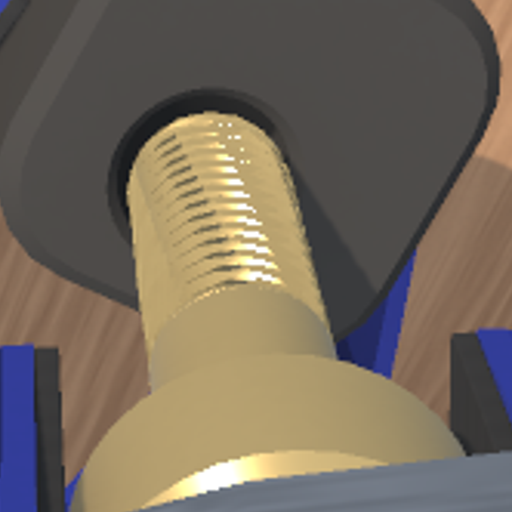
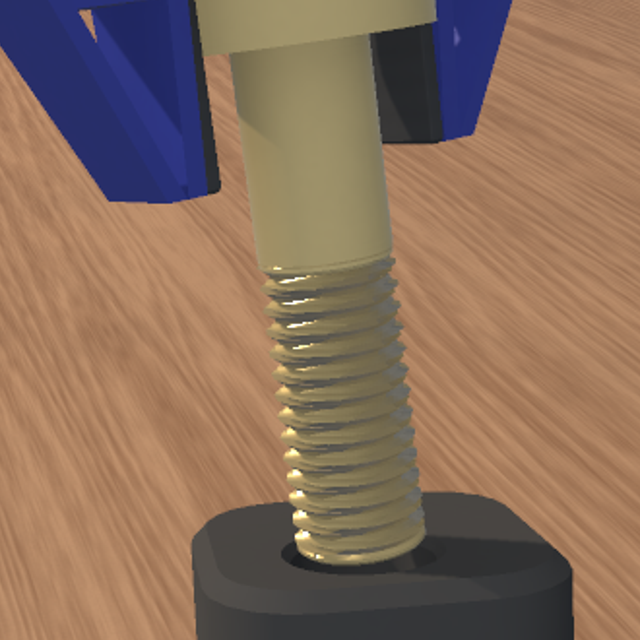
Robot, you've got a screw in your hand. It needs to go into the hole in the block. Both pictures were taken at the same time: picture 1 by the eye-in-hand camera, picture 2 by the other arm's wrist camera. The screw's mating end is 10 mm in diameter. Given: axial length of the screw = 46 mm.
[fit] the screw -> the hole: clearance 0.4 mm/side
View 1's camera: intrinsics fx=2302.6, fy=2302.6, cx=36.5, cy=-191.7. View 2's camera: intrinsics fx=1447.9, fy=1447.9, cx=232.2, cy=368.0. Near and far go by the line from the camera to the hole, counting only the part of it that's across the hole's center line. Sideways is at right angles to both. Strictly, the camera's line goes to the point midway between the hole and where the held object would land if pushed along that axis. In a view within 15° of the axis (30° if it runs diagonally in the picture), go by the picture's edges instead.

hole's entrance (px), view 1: (206, 182)
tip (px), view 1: (208, 184)
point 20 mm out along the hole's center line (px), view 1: (282, 338)
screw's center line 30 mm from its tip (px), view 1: (259, 457)
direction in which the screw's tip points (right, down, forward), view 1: [-0.01, -0.28, 0.96]
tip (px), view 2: (361, 541)
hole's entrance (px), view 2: (362, 550)
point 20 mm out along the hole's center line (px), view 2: (352, 283)
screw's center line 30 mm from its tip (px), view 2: (310, 140)
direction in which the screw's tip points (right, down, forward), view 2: [0.14, 0.96, 0.24]
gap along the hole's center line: 0.6 mm
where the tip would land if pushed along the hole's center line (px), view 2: (361, 550)
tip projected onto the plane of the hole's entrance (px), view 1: (206, 180)
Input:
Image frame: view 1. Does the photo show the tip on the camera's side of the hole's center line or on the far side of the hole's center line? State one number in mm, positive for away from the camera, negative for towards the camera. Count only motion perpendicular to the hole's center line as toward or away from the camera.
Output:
-0.1
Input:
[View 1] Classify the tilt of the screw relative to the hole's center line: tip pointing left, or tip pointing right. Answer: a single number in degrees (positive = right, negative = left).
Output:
7
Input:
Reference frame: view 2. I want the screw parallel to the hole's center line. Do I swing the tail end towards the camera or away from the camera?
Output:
away
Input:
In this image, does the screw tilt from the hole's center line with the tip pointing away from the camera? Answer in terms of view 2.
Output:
yes
